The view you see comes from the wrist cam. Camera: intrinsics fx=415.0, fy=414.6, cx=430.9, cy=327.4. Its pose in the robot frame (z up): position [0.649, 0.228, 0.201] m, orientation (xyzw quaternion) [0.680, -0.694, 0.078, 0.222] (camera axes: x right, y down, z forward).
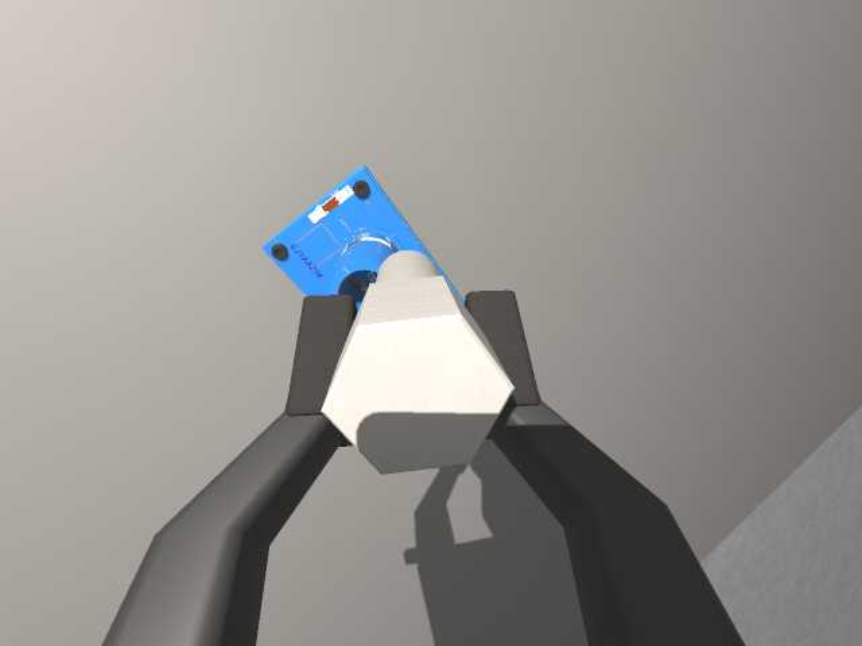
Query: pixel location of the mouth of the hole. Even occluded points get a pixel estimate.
[365, 295]
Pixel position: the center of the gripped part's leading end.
[408, 281]
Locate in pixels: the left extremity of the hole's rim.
[338, 293]
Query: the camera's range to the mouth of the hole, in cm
15.3 cm
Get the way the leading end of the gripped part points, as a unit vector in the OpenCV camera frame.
[-0.07, -0.32, 0.94]
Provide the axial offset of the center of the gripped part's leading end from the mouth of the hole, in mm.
20.0 mm
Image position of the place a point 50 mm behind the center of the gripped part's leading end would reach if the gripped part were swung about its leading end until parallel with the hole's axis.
[413, 371]
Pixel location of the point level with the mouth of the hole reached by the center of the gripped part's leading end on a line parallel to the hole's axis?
[407, 260]
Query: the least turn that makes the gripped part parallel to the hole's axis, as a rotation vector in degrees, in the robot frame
[0, -8, 3]
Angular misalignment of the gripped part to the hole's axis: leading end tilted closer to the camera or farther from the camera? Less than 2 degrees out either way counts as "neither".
farther
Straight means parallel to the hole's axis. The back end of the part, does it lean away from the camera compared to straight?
No
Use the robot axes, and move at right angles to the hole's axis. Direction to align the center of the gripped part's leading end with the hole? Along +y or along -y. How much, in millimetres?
+y, 12.6 mm
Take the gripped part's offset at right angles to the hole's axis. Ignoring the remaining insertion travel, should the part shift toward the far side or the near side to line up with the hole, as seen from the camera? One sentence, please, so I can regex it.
It should shift toward the far side.
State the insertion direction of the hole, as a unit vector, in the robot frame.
[0.28, -0.33, -0.90]
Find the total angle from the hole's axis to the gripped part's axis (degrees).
9 degrees
